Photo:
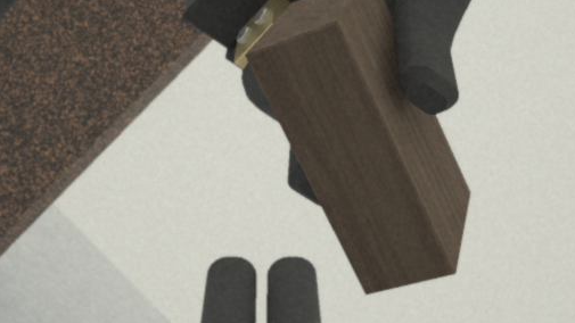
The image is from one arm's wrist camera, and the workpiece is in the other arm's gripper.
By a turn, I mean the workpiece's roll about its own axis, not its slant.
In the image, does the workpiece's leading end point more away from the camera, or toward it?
Toward
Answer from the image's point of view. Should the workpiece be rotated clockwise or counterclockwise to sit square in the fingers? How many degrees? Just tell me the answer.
Counterclockwise, 23 deg
